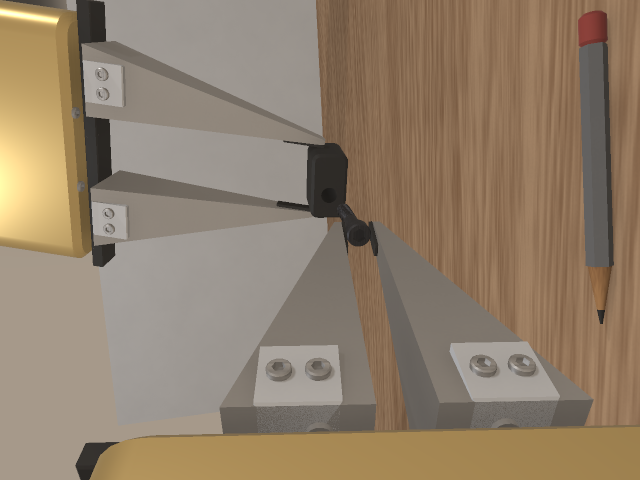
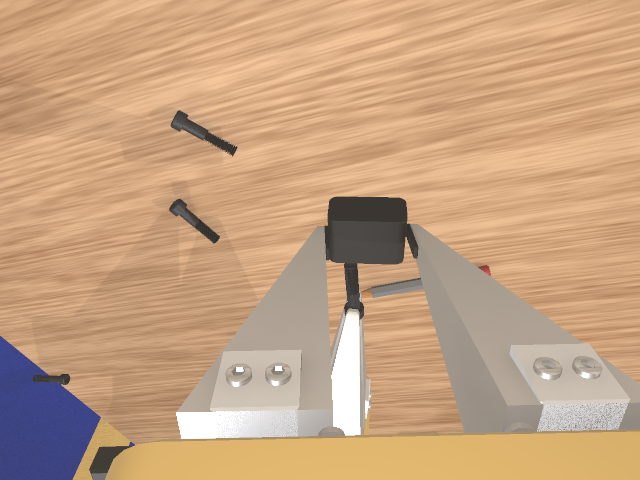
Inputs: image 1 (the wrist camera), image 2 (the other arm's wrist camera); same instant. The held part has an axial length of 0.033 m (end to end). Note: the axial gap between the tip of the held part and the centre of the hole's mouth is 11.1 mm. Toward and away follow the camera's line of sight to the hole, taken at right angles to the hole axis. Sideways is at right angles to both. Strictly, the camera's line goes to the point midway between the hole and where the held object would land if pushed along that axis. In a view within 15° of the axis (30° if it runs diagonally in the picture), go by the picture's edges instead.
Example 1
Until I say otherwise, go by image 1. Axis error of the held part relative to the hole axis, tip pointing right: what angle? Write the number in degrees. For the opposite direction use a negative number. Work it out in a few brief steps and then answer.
Tip at (343, 209)
30 mm back along its center line: (357, 233)
If it were straight, that would be at (355, 237)
The difference has a component of 3.7 px right
At about 2.64 px/mm, that's 3.7 / 2.64 = 1.4 mm
Its back end leans asin(1.4 / 30) = 3° that way, so its tip points left
So: -3
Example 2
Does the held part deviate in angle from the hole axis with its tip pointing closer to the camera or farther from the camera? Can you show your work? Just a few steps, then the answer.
If it were straight, the held part would be seen about 23° from end-on
It's seen about 20° from end-on
Its back end leans 23 - 20 = 3° closer to the camera, so its tip points farther from the camera
So: farther
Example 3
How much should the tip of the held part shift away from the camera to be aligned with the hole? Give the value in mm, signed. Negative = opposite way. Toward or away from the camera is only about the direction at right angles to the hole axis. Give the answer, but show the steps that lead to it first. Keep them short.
Image 1: tip at (343, 209), hole at (329, 195)
Image 2: tip at (350, 264), hole at (357, 252)
Let g be the gap along the axis, d the offset away from image 1's camera, and s the offset to the right in image 1
s ≈ 3.2 mm
In image 1 it looks 8.0 mm out along the axis: 0.35 g + 0.94 d - 0.02 s = 8.0
In image 2 it looks 5.2 mm out along the axis: 0.76 g - 0.28 d - 0.59 s = 5.2
Solving: g = 11.0 mm, d = 4.5 mm
So: -4.5
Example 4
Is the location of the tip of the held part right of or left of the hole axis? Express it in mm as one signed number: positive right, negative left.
3.2
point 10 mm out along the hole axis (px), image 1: (332, 202)
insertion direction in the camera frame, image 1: [-0.12, -0.41, 0.91]
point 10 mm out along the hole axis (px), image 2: (356, 270)
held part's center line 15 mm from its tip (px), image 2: (352, 288)
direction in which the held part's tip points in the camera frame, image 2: [-0.10, -0.76, -0.64]
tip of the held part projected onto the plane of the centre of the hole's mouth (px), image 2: (350, 244)
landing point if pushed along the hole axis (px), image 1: (339, 201)
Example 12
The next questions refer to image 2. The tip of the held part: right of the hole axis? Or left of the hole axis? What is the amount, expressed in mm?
2.6 mm left
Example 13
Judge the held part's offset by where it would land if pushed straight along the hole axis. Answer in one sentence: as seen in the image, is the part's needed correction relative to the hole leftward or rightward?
Its needed correction is rightward.
